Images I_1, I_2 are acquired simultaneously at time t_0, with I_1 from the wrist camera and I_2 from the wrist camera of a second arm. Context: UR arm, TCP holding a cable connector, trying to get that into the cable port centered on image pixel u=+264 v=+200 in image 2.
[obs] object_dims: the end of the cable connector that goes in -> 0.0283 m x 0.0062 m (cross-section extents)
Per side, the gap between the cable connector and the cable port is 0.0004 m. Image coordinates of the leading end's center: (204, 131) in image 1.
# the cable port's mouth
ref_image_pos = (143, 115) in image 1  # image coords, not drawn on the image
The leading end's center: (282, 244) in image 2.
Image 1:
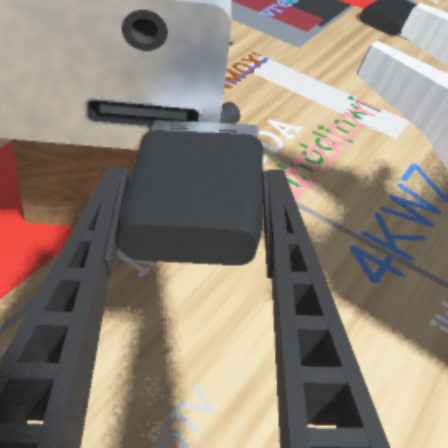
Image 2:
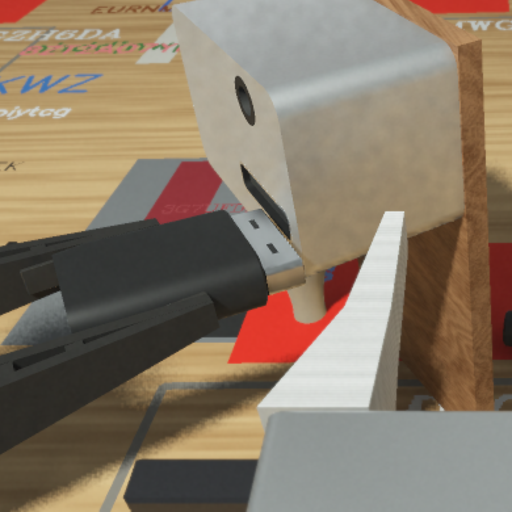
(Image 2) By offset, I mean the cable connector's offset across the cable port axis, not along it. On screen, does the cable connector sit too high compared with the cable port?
No
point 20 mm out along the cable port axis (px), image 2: (175, 229)
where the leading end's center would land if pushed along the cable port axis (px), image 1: (205, 125)
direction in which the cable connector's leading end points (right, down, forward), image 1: [0.06, -0.61, 0.79]
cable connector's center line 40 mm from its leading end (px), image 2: (77, 300)
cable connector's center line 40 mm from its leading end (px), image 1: (188, 238)
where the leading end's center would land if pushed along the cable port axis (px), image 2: (294, 240)
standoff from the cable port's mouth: 2.7 mm
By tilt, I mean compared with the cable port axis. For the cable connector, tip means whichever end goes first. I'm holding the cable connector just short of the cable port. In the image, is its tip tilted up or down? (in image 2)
Down
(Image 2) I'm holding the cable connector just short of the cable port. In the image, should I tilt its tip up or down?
Up
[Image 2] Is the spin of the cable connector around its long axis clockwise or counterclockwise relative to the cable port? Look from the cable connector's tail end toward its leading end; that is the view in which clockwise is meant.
counterclockwise
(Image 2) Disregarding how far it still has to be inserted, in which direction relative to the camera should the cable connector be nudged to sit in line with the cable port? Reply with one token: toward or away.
away
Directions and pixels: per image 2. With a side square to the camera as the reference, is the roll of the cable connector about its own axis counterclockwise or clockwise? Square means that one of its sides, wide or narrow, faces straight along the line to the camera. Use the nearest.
clockwise
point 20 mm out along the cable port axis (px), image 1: (133, 165)
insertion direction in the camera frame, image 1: [0.01, -0.66, 0.75]
